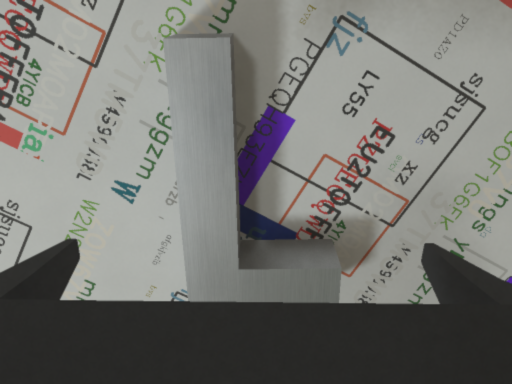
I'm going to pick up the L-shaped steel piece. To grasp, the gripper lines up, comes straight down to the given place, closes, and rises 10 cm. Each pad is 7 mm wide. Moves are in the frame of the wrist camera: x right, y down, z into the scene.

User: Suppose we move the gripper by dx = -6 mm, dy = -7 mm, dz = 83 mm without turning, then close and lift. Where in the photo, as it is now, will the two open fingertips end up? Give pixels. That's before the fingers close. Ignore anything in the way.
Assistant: [137, 211] and [345, 214]

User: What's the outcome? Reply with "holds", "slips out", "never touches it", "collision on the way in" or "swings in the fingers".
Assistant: holds

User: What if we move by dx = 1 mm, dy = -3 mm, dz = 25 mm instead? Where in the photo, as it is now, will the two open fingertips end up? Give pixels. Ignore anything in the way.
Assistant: [111, 230] and [399, 234]

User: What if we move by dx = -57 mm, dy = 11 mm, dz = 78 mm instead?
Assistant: [27, 248] and [240, 251]

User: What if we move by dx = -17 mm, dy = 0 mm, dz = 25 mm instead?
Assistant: [58, 238] and [347, 242]

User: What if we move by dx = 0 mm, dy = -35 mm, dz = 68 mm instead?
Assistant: [141, 150] and [365, 153]

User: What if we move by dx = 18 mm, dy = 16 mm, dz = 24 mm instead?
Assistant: [157, 283] and [446, 286]

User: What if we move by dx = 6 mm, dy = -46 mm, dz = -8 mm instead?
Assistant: [89, 85] and [455, 91]

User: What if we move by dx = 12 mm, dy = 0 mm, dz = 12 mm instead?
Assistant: [132, 243] and [446, 247]
